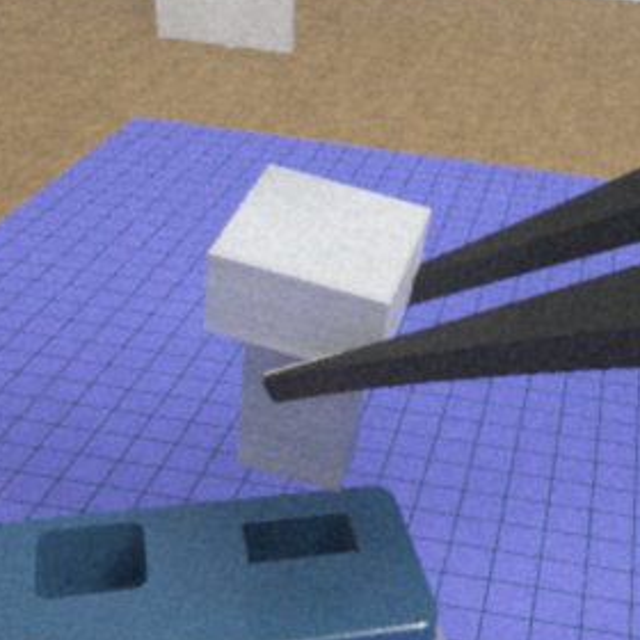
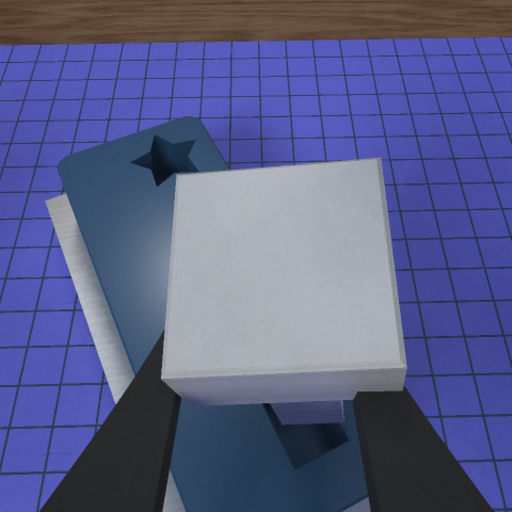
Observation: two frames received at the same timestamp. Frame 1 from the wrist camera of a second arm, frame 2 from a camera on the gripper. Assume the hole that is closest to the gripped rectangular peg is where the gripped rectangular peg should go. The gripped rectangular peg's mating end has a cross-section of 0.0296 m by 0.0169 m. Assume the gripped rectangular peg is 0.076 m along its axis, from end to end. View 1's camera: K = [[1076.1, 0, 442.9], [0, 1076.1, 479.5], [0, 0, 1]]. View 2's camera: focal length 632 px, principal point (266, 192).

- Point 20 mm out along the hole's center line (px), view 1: (299, 480)
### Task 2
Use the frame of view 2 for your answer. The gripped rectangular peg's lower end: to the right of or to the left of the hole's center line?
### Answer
Right
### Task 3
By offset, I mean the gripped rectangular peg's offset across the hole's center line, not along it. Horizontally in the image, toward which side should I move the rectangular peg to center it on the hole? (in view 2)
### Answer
The left.
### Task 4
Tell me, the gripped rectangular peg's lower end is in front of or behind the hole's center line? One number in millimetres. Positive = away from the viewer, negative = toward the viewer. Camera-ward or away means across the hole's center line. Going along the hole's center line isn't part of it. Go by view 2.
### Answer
+2
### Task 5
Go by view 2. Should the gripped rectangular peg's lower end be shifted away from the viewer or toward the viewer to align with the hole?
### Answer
Toward
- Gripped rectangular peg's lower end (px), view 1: (297, 457)
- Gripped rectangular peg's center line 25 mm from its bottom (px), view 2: (302, 342)
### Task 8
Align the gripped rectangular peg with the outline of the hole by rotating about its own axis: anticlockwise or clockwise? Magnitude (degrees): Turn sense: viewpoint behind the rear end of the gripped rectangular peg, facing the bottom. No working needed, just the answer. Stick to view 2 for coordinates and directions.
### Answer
26 deg anticlockwise
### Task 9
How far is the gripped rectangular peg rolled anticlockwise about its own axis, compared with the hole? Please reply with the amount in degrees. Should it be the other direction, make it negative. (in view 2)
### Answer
-26
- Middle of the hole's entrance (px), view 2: (298, 406)
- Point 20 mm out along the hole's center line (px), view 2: (300, 382)
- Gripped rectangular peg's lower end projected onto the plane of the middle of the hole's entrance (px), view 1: (298, 529)
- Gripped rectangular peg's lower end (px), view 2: (310, 369)
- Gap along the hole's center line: 26 mm
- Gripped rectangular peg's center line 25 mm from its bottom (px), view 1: (305, 390)
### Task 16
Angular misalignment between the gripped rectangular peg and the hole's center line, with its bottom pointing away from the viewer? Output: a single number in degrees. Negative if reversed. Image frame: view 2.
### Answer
+9
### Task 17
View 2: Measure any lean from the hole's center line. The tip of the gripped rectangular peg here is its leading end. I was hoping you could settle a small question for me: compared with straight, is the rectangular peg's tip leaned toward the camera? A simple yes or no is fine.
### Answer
No
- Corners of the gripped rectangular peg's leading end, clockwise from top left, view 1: (257, 424), (356, 452), (340, 492), (236, 463)
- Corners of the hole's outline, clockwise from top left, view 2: (250, 376), (300, 352), (349, 439), (295, 467)
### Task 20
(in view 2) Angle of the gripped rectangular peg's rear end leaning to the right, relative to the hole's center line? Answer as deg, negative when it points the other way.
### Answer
-7
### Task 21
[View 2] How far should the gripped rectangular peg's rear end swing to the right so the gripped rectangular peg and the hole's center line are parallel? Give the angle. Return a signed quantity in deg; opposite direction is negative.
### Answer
+7
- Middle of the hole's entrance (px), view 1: (300, 535)
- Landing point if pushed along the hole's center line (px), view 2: (306, 402)
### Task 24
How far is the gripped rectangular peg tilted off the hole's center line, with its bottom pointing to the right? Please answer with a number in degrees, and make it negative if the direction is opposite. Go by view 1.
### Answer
-5
